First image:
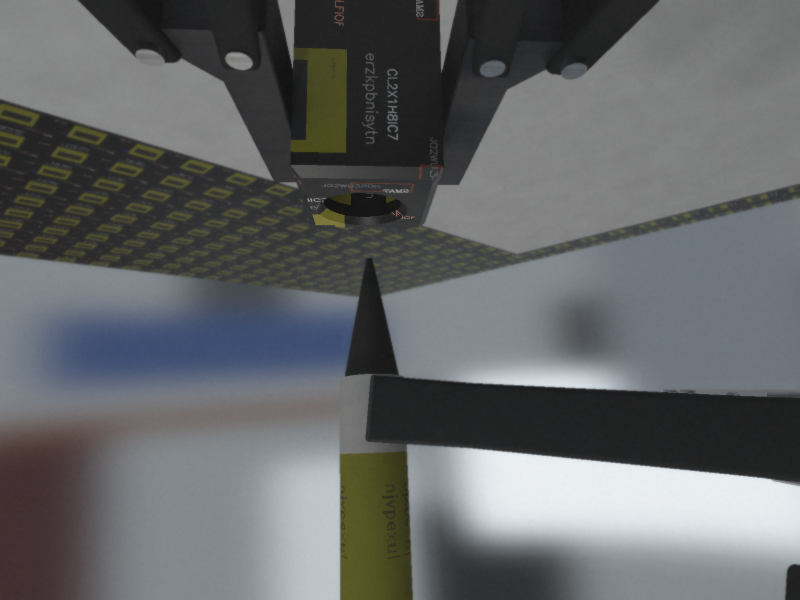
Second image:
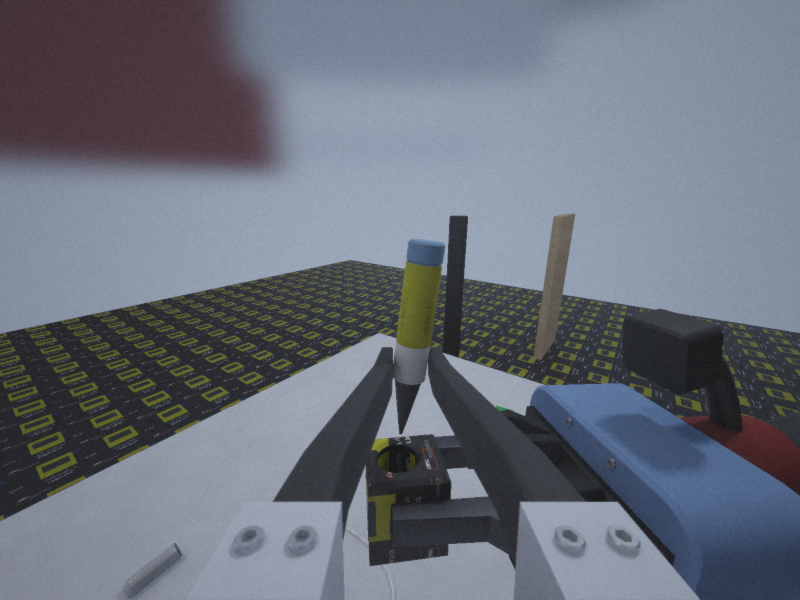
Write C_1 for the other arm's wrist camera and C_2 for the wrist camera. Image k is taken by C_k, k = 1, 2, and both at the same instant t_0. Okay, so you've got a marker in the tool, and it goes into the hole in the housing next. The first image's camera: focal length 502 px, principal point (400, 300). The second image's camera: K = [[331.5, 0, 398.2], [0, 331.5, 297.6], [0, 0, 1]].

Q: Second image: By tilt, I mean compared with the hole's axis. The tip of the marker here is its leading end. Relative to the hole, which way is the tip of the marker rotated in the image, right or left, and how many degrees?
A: Left, 7 degrees

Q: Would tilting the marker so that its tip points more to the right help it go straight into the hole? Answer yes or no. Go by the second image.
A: yes

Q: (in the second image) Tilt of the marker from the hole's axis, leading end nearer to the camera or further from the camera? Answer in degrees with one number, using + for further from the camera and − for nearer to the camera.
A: 0

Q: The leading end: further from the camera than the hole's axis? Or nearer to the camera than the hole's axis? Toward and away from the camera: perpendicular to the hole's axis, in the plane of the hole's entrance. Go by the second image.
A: nearer

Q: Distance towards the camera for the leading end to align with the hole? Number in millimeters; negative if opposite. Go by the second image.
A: -1.7
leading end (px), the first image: (369, 258)
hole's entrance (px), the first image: (362, 210)
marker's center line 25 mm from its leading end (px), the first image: (371, 352)
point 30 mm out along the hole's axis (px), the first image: (362, 320)
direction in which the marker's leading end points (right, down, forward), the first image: [-0.04, -0.96, 0.28]
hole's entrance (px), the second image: (397, 454)
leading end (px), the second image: (400, 433)
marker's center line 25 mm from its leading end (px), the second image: (406, 388)
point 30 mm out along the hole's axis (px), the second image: (397, 402)
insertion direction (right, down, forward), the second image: [0.00, 0.97, 0.25]
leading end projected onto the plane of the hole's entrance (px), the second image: (400, 457)
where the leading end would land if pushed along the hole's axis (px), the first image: (369, 208)

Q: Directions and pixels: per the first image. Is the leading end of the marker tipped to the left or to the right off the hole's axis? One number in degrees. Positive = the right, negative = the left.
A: -1
